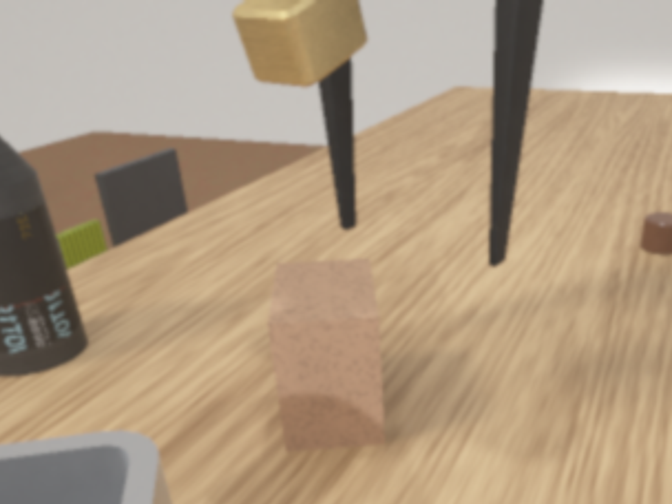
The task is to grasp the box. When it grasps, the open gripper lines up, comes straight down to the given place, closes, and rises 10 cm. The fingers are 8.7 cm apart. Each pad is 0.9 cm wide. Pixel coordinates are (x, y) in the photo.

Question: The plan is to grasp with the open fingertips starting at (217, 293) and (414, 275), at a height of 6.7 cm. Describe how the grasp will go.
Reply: The fingers miss it, and close on air.
